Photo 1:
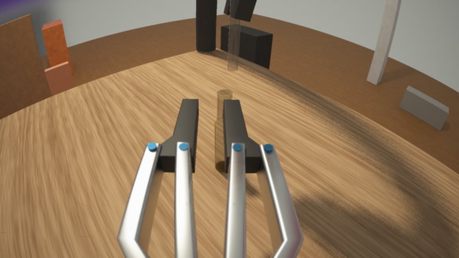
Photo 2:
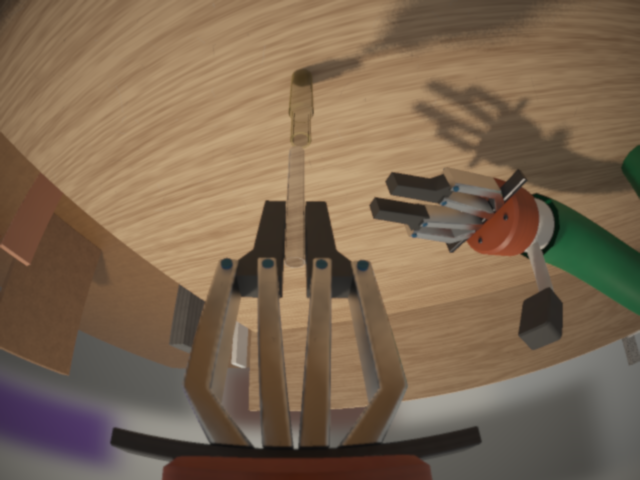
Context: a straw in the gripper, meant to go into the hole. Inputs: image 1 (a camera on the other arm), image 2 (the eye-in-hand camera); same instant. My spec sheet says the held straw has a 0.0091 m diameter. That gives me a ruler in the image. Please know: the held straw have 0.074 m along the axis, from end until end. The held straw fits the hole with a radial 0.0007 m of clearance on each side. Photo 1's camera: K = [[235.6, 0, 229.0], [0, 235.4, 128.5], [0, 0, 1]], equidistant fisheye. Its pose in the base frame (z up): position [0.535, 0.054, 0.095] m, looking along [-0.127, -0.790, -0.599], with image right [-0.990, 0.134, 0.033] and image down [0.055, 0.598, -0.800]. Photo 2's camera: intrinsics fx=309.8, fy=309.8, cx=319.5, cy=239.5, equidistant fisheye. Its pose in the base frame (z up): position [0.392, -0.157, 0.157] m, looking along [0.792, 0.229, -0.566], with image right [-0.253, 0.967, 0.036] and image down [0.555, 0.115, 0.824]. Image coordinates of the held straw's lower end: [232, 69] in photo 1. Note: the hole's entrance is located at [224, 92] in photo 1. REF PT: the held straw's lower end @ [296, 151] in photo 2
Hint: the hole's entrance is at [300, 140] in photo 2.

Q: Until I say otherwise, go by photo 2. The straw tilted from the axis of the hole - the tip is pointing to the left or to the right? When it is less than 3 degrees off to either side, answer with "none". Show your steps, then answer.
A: Tip at [296, 151]
50 mm back along its center line: [295, 218]
If it were straight, that would be at [295, 219]
The difference has a component of 0.1 px to the right
At about 2.12 px/mm, that's 0.1 / 2.12 = 0.0 mm
Its tail end leans asin(0.0 / 50) = 0° that way
Final answer: none
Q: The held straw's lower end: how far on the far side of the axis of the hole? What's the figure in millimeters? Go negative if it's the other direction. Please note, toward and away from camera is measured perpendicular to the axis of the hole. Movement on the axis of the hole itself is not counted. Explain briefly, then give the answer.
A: Photo 2: tip at [296, 151], hole at [300, 140]
Photo 1: tip at [232, 69], hole at [224, 92]
Let g be the gap along the axis, d the offset away from photo 2's camera, and s the offset to the right in photo 2
s ≈ -2.3 mm
In photo 2 it looks 6.7 mm out along the axis: 0.6 g + 0.8 d + 0.01 s = 6.7
In photo 1 it looks 20.6 mm out along the axis: 0.88 g - 0.15 d - 0.45 s = 20.6
Solving: g = 21.0 mm, d = -7.3 mm
Final answer: -7.3
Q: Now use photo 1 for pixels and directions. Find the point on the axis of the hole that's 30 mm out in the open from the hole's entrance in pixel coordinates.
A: [225, 61]
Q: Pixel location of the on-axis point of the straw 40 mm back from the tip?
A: [234, 24]
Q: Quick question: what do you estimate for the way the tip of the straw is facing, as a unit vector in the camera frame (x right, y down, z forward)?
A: [-0.04, 0.80, 0.60]
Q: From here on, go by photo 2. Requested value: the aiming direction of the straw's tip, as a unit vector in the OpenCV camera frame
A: [-0.04, -0.82, 0.57]
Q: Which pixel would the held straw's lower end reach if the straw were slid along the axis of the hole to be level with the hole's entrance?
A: [297, 131]
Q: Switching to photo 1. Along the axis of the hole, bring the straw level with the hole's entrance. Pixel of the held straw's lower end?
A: [231, 90]
